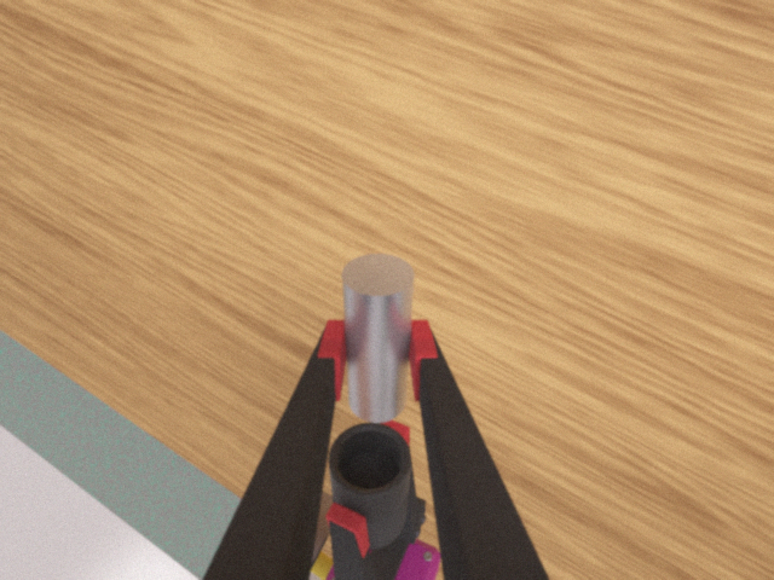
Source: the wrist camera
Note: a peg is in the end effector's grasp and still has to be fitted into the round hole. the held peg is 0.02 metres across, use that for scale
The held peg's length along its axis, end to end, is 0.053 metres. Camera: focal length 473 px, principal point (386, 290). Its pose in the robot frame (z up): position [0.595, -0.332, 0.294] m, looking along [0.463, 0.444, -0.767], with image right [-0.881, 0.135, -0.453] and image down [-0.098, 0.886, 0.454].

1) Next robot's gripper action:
Move the peg 0.28 cm left and 0.24 cm closer to the camera. Then push it straight in.

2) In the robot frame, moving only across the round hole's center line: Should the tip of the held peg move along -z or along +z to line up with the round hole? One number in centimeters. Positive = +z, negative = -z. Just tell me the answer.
0.34

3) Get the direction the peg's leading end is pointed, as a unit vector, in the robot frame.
[0.22, 0.97, -0.11]

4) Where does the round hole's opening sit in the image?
(369, 456)

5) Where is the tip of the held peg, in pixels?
(377, 398)

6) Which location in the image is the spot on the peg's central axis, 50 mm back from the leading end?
(378, 283)

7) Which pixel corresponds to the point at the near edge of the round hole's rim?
(369, 487)

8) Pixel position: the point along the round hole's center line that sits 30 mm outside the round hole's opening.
(369, 406)

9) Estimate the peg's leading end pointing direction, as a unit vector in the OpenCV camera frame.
[-0.02, 0.79, 0.61]

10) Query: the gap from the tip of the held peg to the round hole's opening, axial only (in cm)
3.12 cm

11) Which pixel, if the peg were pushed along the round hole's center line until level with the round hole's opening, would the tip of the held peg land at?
(377, 450)

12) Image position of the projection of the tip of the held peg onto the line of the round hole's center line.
(369, 404)
